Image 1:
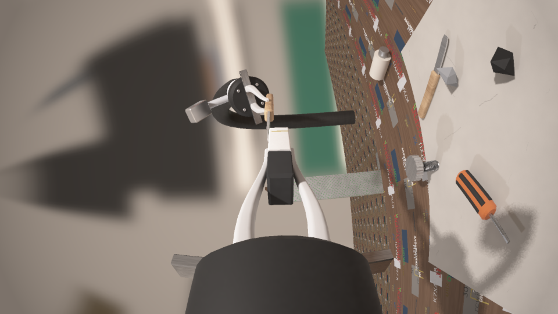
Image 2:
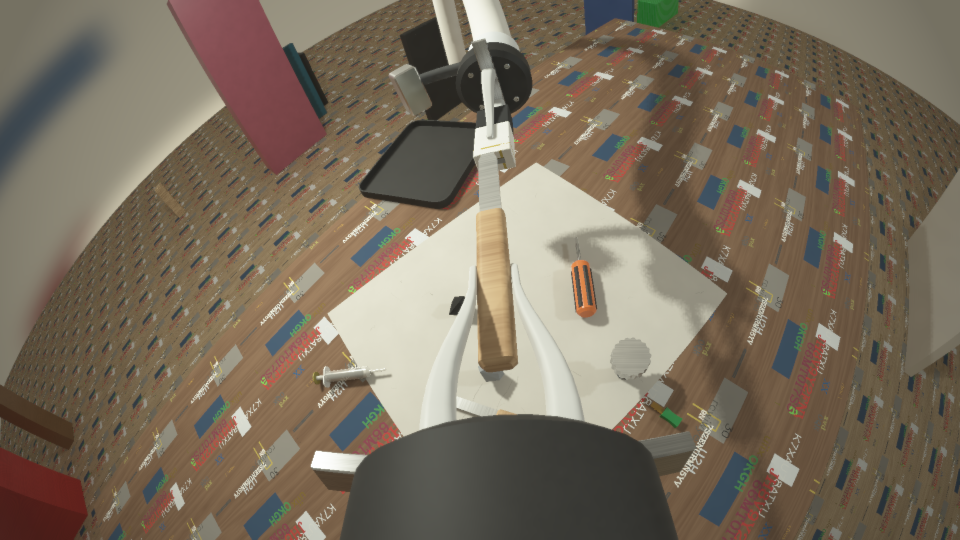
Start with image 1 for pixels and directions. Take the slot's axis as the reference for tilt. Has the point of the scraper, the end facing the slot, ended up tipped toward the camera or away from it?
Toward the camera

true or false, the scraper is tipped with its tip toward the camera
true

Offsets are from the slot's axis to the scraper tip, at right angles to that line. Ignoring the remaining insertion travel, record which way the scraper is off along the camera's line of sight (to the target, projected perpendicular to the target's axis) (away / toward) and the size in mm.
Toward, 1.6 mm

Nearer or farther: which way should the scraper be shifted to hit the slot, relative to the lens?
Farther

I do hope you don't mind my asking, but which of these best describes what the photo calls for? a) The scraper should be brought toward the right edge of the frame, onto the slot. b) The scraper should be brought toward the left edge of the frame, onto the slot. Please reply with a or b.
a

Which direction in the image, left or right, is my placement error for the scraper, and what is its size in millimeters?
Left, 9.4 mm
